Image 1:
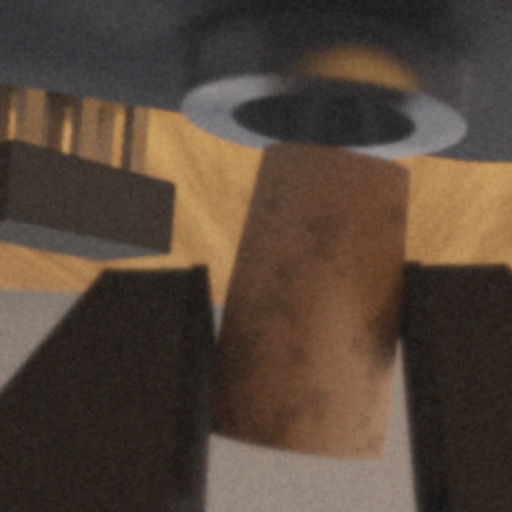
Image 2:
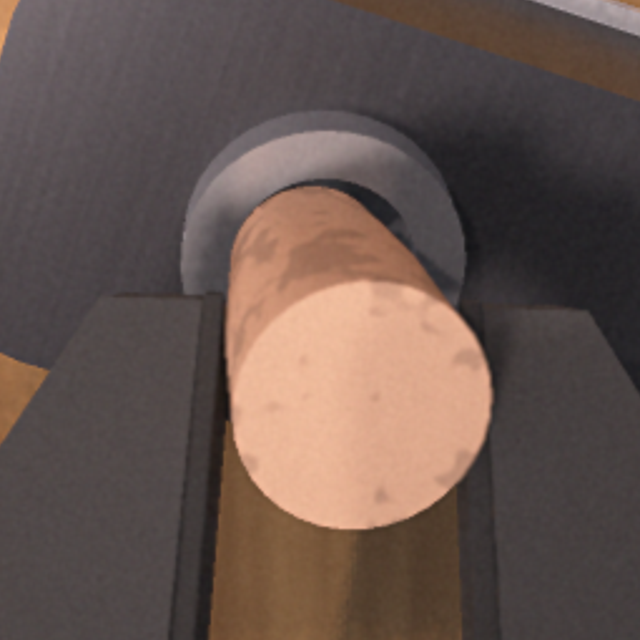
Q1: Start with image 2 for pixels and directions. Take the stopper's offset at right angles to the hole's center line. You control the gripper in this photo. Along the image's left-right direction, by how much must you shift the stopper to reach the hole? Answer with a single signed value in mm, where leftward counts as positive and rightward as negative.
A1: -1.2 mm
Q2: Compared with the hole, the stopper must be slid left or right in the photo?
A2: Right
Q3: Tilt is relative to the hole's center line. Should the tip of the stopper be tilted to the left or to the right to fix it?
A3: The tip should be tilted to the right.
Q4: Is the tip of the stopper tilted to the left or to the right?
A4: The tip is tilted to the left.
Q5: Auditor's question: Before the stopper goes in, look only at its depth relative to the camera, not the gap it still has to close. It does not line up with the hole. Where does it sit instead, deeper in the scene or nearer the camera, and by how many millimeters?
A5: Nearer the camera, 1.7 mm
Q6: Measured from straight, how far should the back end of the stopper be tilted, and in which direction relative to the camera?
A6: 6°, away from the camera
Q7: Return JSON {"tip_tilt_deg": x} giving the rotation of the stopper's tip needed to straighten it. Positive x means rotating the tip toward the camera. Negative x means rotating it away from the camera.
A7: {"tip_tilt_deg": 6}
